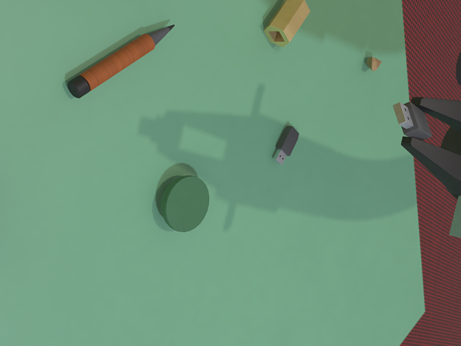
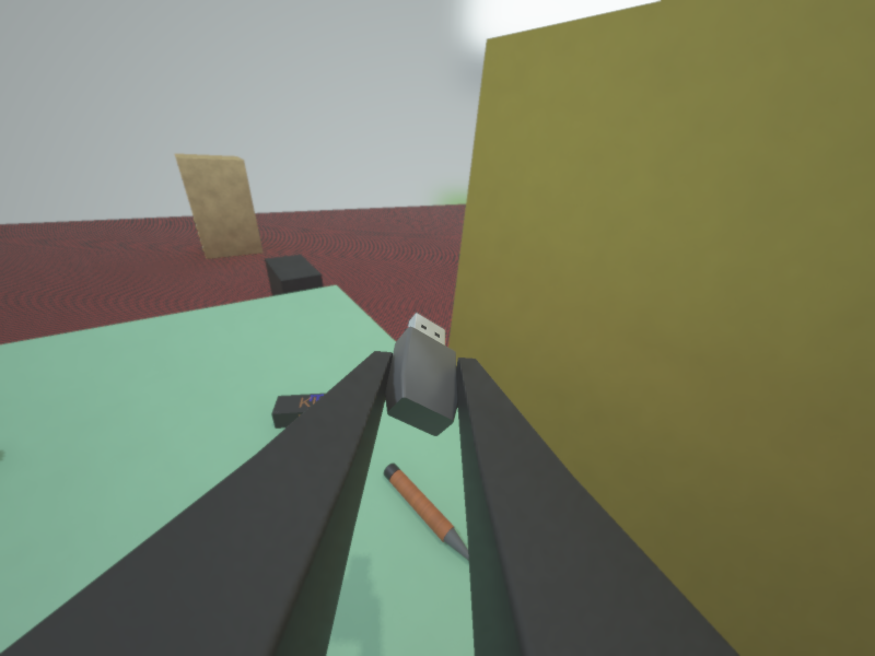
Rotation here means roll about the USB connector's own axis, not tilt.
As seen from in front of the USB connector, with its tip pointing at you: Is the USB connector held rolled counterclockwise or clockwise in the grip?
counterclockwise
